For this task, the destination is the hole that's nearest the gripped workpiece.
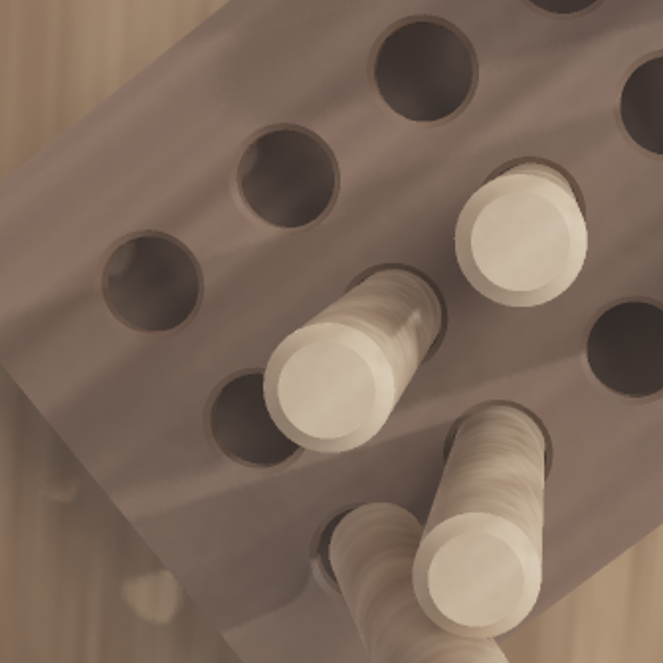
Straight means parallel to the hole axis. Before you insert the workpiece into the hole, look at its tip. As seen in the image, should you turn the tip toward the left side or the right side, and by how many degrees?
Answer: The right side, 13 degrees

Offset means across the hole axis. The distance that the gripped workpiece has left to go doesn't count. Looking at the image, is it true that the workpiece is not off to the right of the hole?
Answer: No

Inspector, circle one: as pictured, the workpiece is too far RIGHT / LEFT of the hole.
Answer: Right

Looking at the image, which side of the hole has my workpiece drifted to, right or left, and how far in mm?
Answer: Right, 2.1 mm

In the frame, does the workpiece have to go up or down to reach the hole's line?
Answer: It has to go down in the frame.

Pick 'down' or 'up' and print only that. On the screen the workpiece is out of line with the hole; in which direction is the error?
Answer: up

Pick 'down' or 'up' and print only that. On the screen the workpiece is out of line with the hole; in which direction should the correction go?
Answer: down

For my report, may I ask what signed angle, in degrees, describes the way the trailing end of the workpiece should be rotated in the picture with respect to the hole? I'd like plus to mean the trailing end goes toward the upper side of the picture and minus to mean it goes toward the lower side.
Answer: +2°

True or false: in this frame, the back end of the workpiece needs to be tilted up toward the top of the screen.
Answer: True
